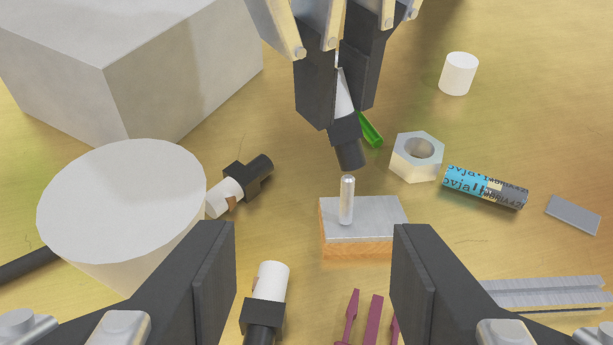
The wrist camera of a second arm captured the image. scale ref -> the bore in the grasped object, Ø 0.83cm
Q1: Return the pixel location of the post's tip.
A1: (348, 176)
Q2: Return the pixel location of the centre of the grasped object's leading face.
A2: (353, 166)
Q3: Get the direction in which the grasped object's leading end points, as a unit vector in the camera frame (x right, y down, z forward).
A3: [0.30, 0.91, 0.30]
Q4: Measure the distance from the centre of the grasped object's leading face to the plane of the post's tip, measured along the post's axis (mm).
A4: 7.0 mm
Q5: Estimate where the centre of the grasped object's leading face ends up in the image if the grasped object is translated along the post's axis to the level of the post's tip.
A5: (352, 177)
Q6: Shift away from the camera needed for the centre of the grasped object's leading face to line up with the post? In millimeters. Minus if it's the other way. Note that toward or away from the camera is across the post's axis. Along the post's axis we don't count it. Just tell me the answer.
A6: +0.6
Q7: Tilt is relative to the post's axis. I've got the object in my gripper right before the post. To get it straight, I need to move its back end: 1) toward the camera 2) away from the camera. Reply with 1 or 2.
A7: 1
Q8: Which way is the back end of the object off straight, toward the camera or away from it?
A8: Away from the camera, by 10°.
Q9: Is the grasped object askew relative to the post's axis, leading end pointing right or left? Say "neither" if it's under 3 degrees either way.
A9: Right
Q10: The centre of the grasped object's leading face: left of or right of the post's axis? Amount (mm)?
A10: Right, 2.4 mm
